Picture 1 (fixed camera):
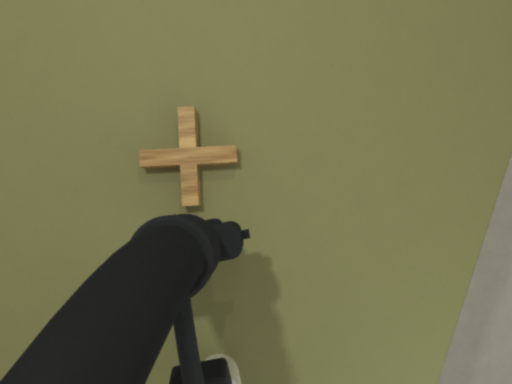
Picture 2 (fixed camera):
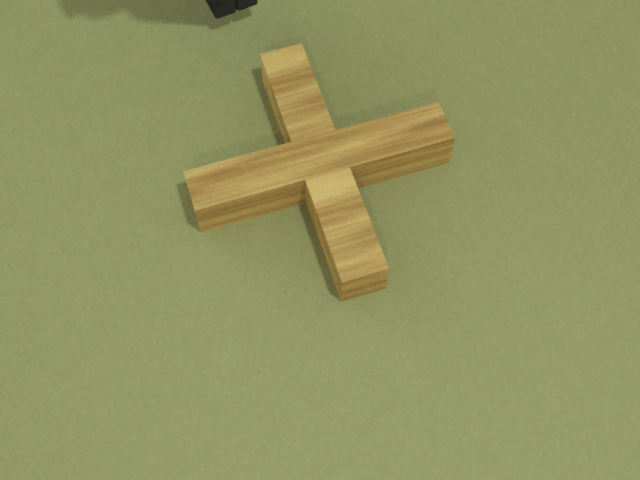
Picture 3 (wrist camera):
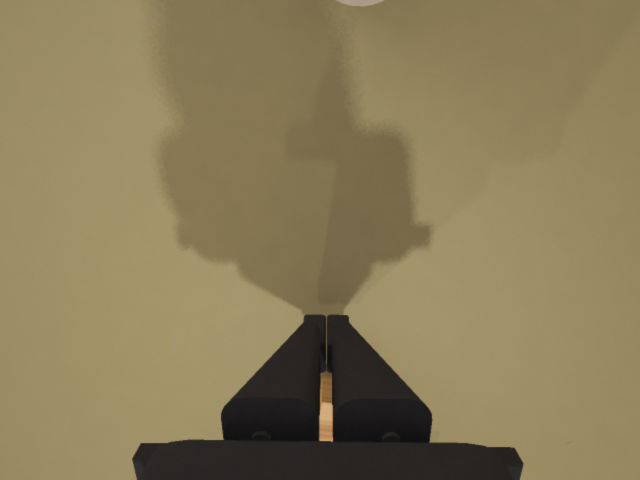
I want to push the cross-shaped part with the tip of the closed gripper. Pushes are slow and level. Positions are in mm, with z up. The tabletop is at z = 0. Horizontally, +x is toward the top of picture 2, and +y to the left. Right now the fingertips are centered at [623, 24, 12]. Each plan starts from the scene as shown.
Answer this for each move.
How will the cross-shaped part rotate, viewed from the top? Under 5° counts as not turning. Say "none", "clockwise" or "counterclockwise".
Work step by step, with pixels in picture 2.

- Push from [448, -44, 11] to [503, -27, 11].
Center of mass: [320, 166]
Path: [400, 384] to [350, 245]
The line of the push goes through the center of mass.
That leaves almost no lever to turn it.
Answer: none

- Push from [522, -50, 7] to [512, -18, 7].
Center of mass: [320, 166]
Path: [408, 207] to [327, 231]
Looking along the push, its line passes 27 mm left of the center of mass.
Pushing on the left turns it clockwise.
Answer: clockwise

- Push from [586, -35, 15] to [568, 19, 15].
Center of mass: [320, 166]
Path: [367, 65] to [236, 99]
Looking along the push, its line passes 38 mm right of the center of mass.
Pushing on the right turns it counterclockwise.
Answer: counterclockwise
